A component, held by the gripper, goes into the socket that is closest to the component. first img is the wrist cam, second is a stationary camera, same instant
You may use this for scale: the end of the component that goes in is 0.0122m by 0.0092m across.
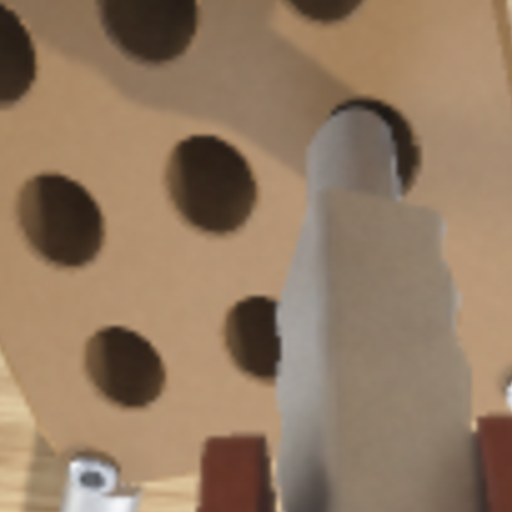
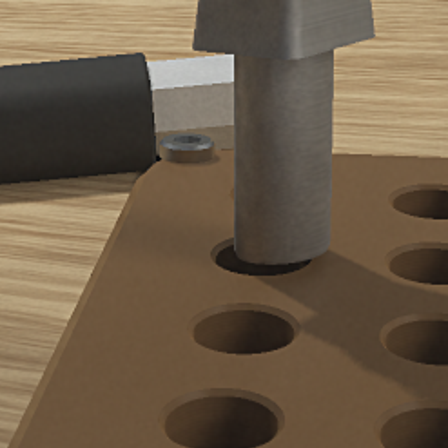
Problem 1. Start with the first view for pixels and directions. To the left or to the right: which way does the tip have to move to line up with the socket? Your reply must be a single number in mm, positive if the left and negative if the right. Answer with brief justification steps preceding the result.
Tip at (349, 154), socket at (371, 152)
Gap along the axis ≈ 0.8 mm
Pushed straight in, it lands at (349, 150)
Its miss has a component of 21.5 px to the left
Scale that way ≈ 9.15 px/mm
Offset = 21.5 / 9.15 = 2.3 mm
Final answer: -2.3
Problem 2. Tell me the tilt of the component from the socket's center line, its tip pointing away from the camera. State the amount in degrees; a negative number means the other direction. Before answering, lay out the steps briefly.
Tip at (349, 154)
50 mm back along its center line: (375, 482)
If it were straight, that would be at (347, 463)
The difference has a component of 20.0 px further from the camera
At about 9.49 px/mm, that's 20.0 / 9.49 = 2.1 mm
Its rear end leans asin(2.1 / 50) = 2° that way, so its tip points nearer to the camera
Final answer: -2
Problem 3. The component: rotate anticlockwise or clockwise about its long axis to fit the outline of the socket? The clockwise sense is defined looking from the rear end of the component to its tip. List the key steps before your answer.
Across its tip, its midline runs from (311, 146) to (387, 162)
Matched to the socket, that would run from (311, 163) to (388, 145)
So it's rolled about 29° clockwise
Final answer: Anticlockwise
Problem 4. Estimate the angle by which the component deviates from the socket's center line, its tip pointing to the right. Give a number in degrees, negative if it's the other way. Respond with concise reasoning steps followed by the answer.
Tip at (349, 154)
50 mm back along its center line: (375, 482)
If it were straight, that would be at (347, 463)
The difference has a component of 27.7 px to the right
At about 12.9 px/mm, that's 27.7 / 12.9 = 2.1 mm
Its rear end leans asin(2.1 / 50) = 2° that way, so its tip points to the left
Final answer: -2
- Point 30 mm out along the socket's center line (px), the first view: (374, 309)
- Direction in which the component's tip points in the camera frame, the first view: [-0.05, -0.69, 0.73]
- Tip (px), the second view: (282, 250)
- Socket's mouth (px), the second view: (261, 254)
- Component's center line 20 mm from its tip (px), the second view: (284, 61)
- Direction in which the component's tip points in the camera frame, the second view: [0.03, 0.93, 0.36]
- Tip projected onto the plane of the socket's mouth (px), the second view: (282, 257)
